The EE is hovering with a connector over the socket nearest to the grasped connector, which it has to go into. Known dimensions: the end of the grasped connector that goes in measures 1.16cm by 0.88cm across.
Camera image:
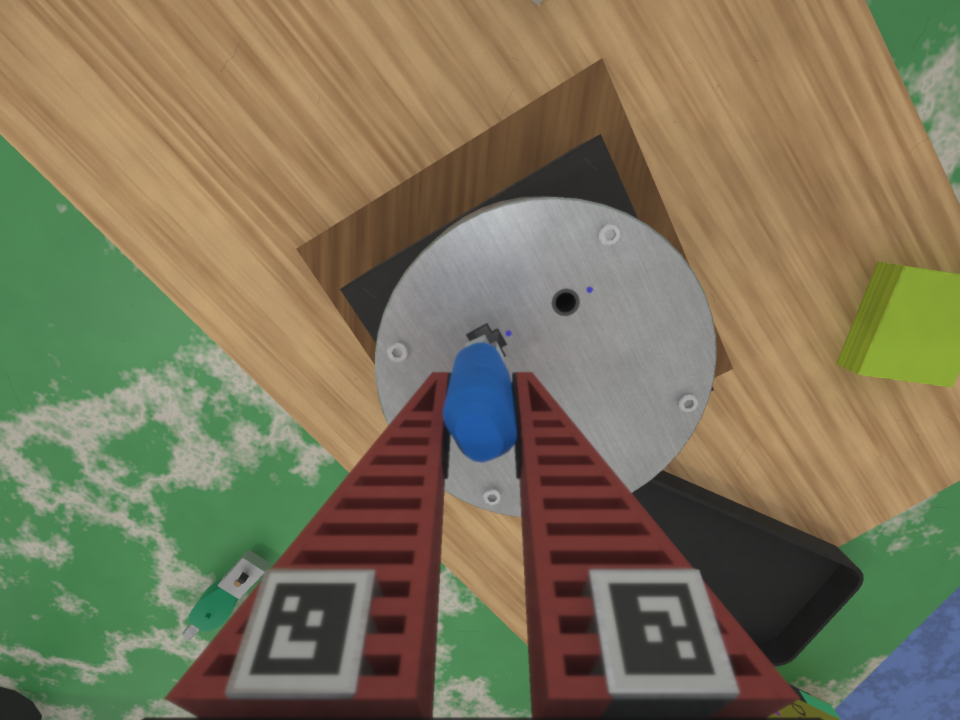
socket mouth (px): [486, 345]
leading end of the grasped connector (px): [483, 355]
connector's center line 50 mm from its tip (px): [479, 430]
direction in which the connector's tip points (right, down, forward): [0.02, -0.32, 0.95]
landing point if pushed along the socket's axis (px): [483, 341]
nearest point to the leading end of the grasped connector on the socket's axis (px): [486, 359]
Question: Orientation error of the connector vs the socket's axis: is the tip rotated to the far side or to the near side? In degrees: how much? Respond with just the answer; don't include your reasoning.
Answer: 0°
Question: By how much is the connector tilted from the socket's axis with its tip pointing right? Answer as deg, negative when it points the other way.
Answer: 1
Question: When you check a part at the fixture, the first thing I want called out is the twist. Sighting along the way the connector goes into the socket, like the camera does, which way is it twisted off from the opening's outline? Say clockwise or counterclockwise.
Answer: clockwise
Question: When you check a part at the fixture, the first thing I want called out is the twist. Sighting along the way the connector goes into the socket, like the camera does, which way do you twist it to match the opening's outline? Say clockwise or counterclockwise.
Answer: counterclockwise
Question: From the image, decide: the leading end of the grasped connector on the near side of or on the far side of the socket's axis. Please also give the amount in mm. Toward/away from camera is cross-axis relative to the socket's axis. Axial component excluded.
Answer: near side, 1 mm
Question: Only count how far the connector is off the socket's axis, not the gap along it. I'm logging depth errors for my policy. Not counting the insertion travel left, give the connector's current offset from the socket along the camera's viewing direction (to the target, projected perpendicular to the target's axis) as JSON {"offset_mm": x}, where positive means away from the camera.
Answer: {"offset_mm": -1}
